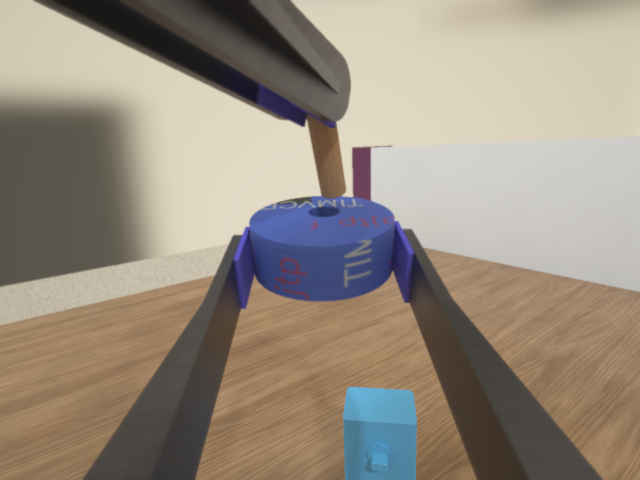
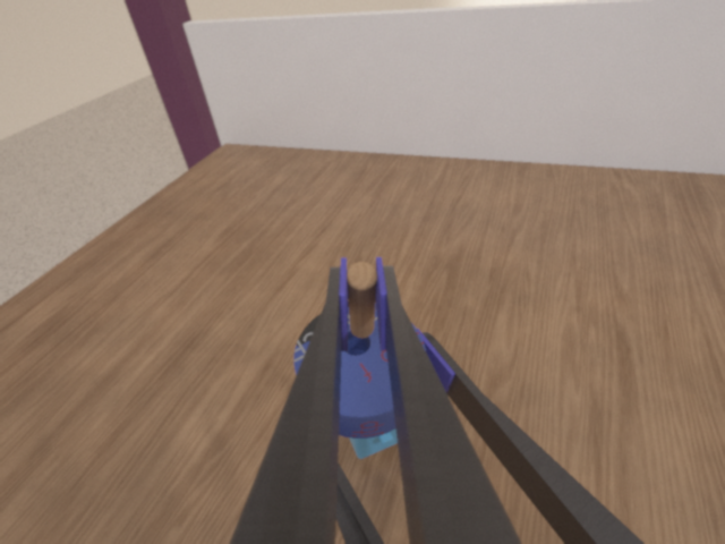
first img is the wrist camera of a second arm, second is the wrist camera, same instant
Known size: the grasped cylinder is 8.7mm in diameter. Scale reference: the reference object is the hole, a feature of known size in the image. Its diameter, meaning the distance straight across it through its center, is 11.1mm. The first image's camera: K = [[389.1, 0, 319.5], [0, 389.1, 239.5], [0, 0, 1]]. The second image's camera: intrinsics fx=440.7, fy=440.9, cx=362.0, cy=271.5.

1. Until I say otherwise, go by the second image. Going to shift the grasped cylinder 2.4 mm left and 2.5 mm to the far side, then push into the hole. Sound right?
No. That move goes the wrong way. Tilt the grasped cylinder's tail end 16 deg to the far side, pivoting on its tip. Shift the grasped cylinder 2.4 mm left and 2.5 mm to the near side. Then guide it straight in.
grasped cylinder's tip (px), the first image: (333, 192)
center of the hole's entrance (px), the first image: (324, 211)
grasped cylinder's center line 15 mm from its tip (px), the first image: (326, 151)
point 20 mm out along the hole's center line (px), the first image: (322, 153)
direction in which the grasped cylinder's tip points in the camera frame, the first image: [0.17, 0.79, 0.59]
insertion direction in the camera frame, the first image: [0.03, 0.92, 0.39]
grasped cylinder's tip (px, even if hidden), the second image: (362, 326)
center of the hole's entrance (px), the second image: (355, 342)
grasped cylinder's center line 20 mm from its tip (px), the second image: (362, 305)
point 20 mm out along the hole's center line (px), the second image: (354, 309)
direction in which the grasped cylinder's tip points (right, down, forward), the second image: [0.00, 0.45, 0.89]
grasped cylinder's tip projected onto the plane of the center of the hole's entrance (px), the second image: (362, 336)
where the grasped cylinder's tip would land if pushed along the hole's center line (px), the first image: (334, 210)
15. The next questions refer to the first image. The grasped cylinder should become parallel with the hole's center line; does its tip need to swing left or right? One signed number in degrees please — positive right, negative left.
-8
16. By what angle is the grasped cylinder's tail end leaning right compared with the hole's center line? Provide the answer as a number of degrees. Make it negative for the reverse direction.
-8
